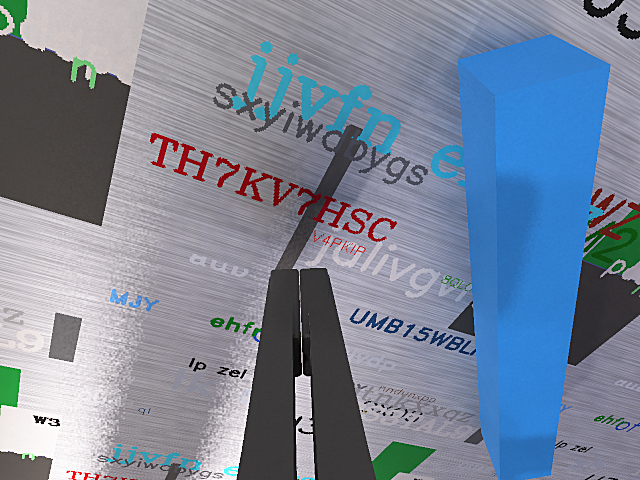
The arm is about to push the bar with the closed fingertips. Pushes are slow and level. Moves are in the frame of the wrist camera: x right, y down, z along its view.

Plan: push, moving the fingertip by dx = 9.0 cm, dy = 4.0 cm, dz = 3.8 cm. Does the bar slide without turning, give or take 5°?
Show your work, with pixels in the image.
The push goes from (299, 288) to (569, 393).
In the image, it goes mostly right.
The center of mass is at (517, 327). Projected to the push's height, it's at (522, 336).
The push's line passes below the center of mass.
Pushing right, below the center of mass, turns it counterclockwise.
Answer: No
